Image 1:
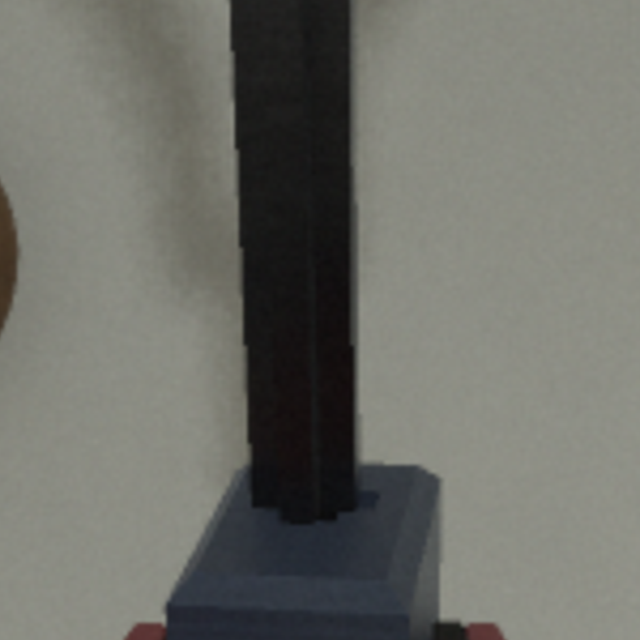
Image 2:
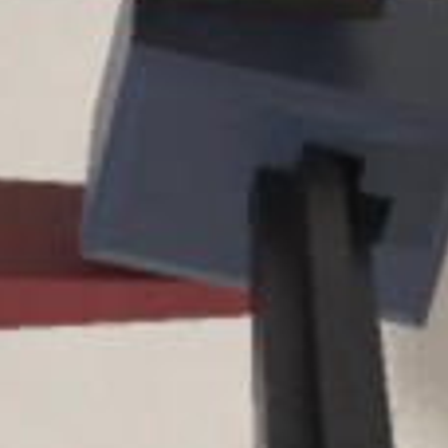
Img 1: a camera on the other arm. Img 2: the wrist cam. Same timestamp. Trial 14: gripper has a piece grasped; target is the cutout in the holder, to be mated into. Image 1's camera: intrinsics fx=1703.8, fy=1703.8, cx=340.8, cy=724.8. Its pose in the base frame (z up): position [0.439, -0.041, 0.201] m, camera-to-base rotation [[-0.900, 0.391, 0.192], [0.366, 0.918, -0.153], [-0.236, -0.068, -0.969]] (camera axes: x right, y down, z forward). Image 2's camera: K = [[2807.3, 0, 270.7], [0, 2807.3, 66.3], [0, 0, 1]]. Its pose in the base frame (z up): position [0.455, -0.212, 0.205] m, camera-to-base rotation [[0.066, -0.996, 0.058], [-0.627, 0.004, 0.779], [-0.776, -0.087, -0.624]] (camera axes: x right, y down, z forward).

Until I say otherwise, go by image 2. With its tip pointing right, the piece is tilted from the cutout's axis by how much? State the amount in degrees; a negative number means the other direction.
0

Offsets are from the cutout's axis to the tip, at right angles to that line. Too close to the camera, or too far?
Too close.

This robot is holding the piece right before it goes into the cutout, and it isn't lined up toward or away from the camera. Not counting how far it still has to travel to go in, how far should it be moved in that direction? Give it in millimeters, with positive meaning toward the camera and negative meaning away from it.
-1.1 mm

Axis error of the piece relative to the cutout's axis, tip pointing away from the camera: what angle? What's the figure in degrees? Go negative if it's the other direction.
0

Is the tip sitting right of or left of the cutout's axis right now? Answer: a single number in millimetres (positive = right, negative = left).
-1.2
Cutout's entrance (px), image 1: [319, 498]
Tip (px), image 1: [306, 504]
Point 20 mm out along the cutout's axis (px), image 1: [312, 201]
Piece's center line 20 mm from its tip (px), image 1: [298, 203]
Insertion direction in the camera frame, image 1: [0.01, 0.87, 0.49]
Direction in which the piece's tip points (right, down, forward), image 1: [0.01, 0.87, 0.49]
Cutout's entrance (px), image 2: [325, 208]
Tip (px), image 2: [306, 195]
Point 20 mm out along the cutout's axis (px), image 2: [337, 353]
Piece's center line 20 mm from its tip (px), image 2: [316, 338]
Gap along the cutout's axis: 0.2 mm
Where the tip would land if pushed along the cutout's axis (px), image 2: [306, 194]
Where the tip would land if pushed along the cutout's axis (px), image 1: [306, 506]
